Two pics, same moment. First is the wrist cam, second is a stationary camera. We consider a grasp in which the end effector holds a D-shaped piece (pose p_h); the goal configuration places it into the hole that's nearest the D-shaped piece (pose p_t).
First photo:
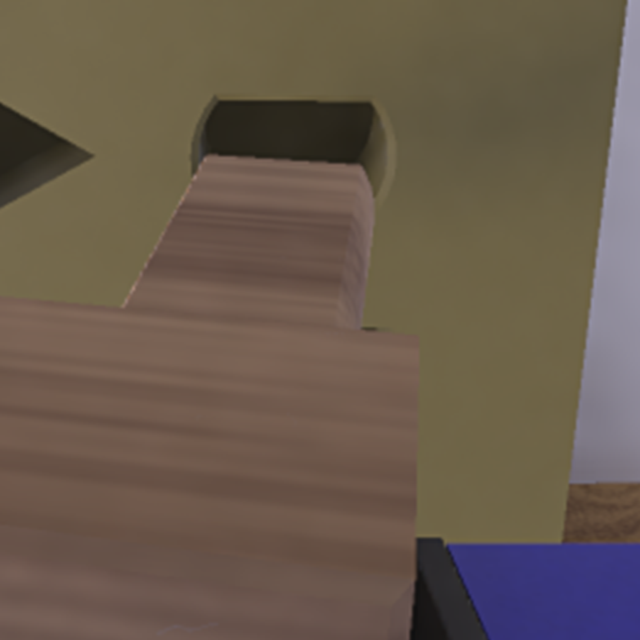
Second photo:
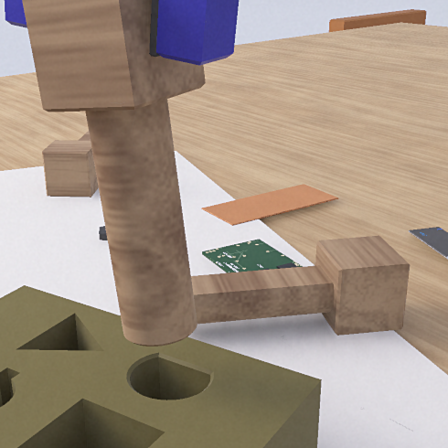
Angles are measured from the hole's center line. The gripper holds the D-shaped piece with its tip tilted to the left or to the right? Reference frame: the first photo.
The tip is tilted to the right.
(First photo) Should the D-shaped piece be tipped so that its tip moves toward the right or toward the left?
Its tip should move toward the left.
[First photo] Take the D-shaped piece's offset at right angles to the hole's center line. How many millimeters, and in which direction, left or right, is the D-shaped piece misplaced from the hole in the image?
1.9 mm, left
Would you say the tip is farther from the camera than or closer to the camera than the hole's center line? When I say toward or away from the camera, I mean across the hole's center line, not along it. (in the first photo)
farther
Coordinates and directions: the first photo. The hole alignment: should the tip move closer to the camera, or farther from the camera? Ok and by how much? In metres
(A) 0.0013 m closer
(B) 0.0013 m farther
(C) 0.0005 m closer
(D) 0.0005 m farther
A
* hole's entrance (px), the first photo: [292, 158]
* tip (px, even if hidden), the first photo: [281, 207]
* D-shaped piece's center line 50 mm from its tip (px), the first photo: [222, 388]
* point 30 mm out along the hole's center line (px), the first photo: [300, 236]
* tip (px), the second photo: [160, 330]
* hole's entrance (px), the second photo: [170, 374]
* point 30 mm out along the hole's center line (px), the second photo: [167, 287]
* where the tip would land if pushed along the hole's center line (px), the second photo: [162, 375]
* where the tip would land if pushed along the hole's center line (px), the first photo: [278, 169]
